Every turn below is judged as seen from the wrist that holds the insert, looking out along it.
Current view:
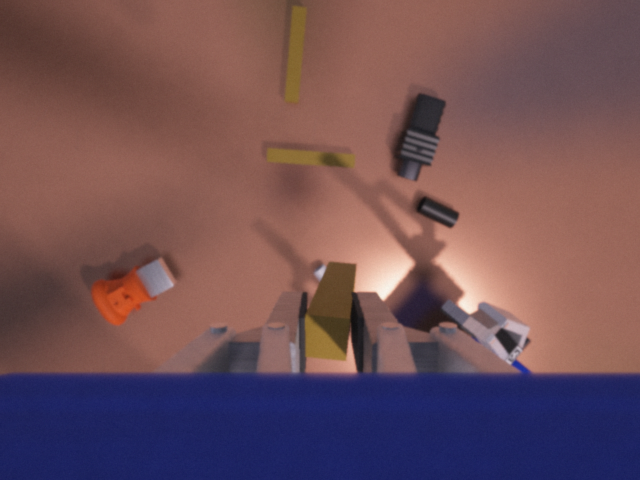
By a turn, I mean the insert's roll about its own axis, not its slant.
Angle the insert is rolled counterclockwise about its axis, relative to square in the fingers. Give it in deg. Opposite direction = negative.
-4
